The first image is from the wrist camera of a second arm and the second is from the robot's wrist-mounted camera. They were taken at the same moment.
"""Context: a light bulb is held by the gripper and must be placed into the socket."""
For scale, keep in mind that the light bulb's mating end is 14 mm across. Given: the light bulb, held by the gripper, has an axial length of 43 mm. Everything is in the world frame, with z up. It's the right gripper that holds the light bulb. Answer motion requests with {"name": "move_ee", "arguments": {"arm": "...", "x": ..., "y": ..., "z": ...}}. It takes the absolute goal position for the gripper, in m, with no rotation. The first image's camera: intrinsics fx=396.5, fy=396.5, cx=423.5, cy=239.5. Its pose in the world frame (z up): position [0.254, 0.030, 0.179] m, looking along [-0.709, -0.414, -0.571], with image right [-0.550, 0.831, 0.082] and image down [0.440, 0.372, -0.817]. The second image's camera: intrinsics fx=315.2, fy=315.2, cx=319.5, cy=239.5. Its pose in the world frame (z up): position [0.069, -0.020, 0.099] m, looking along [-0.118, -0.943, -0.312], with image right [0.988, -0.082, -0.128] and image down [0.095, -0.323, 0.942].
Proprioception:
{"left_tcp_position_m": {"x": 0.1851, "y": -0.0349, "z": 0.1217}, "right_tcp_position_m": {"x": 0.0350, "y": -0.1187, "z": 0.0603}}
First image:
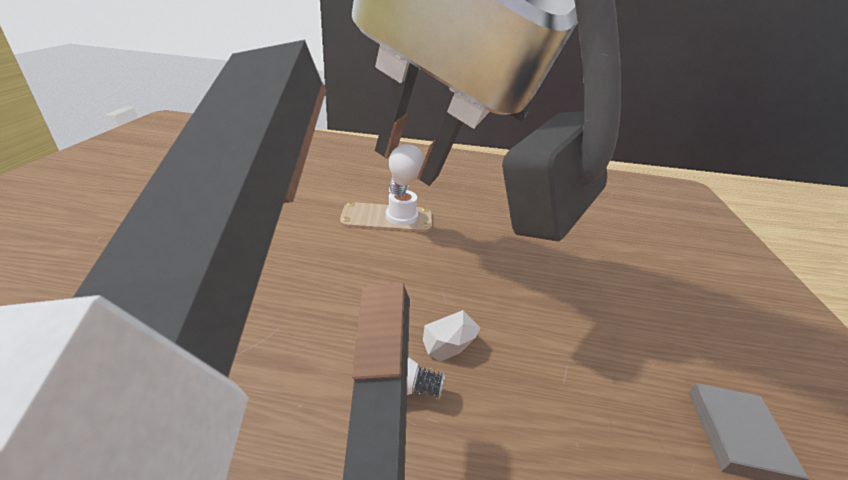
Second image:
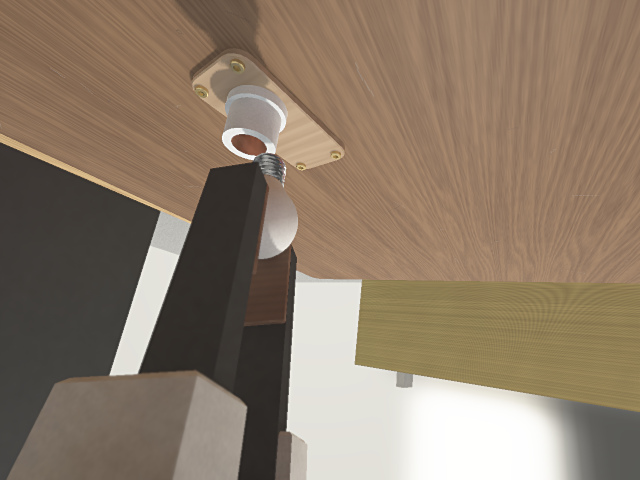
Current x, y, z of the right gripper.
{"x": 0.0350, "y": -0.1187, "z": 0.0603}
